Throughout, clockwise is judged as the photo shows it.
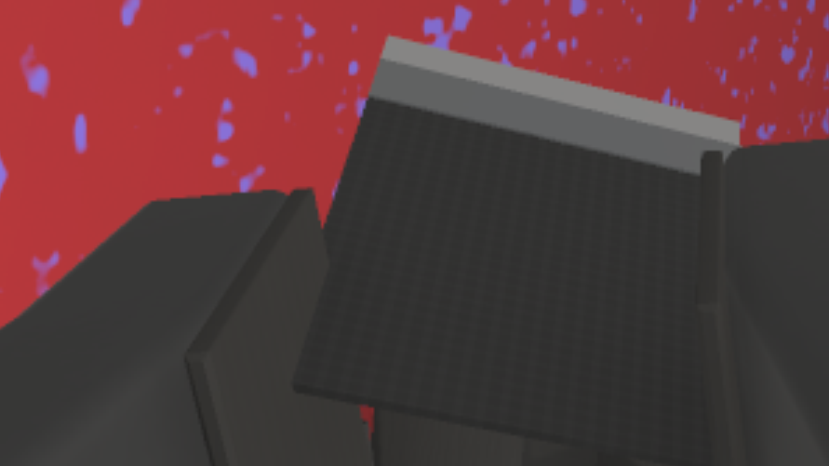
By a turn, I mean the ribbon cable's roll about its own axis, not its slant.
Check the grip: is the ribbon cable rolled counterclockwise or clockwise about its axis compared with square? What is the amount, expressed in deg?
22° clockwise
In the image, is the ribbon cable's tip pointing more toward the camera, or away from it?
away
